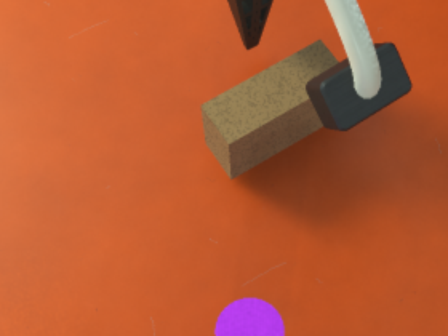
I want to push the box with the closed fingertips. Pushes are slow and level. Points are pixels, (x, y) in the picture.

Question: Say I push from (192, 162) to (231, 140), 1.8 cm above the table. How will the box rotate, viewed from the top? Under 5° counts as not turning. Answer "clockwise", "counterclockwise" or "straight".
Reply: straight
